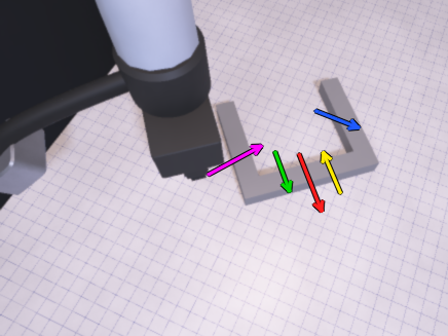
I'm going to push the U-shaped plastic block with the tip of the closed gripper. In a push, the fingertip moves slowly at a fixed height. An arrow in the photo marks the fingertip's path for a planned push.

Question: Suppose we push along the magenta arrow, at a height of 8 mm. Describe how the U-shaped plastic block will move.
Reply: It slides, and turns clockwise by about 5° (seen from above).
